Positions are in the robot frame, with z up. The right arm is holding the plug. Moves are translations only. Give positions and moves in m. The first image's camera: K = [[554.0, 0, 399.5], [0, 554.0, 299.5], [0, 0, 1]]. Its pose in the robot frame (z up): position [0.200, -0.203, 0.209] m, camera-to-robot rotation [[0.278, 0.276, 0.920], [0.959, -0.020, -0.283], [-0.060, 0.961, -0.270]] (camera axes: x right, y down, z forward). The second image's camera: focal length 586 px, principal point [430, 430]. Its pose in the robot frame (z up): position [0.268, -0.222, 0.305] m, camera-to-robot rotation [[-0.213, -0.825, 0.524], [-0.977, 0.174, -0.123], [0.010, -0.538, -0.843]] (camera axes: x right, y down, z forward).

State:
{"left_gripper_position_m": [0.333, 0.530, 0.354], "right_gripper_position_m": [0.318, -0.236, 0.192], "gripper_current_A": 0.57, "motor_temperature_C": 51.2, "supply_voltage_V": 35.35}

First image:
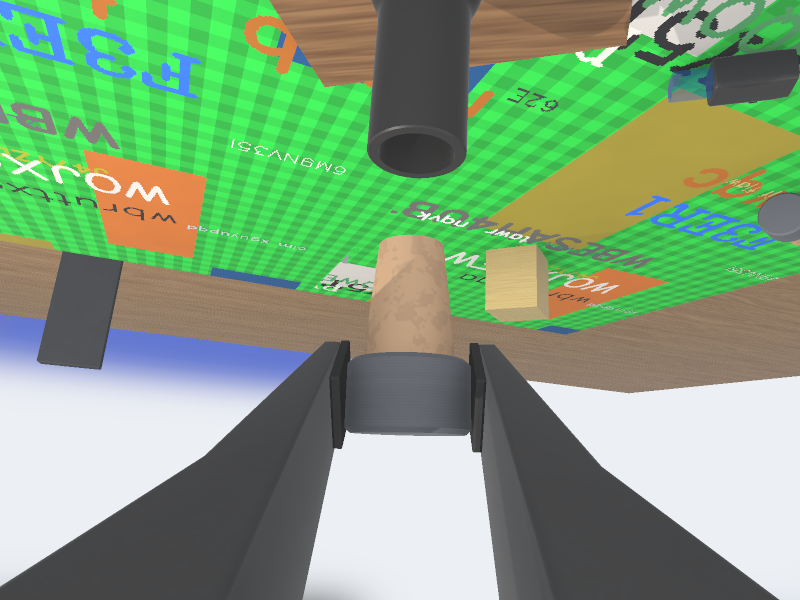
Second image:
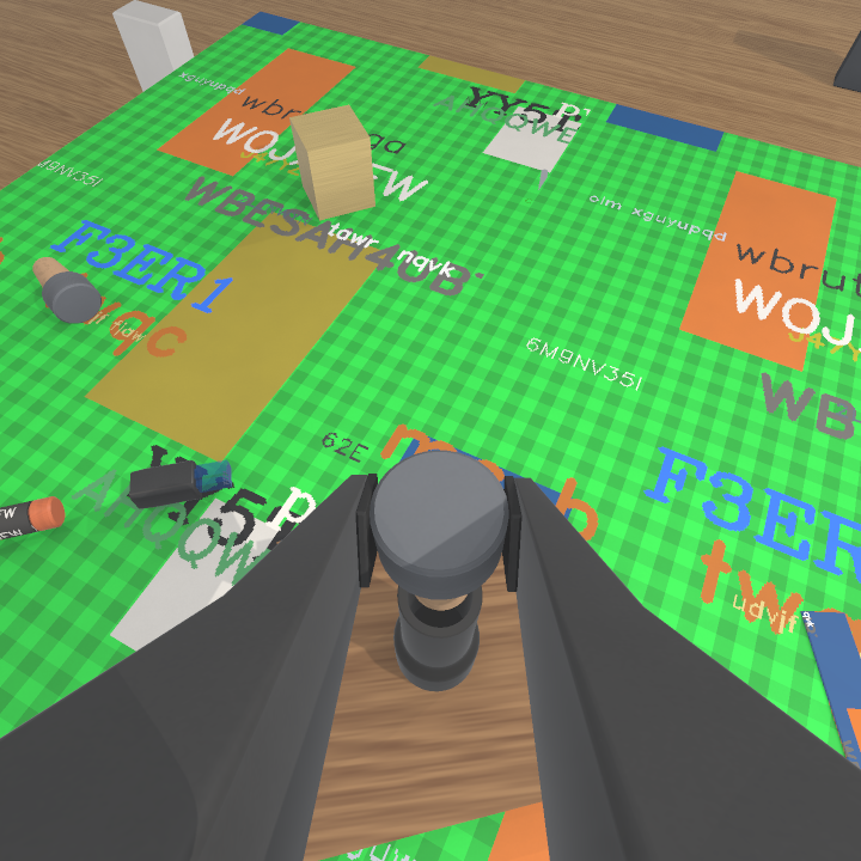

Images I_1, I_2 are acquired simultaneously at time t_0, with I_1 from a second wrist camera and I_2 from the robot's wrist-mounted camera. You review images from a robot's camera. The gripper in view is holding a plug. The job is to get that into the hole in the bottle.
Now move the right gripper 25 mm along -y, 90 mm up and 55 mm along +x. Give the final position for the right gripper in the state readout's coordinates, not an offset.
[0.373, -0.261, 0.282]
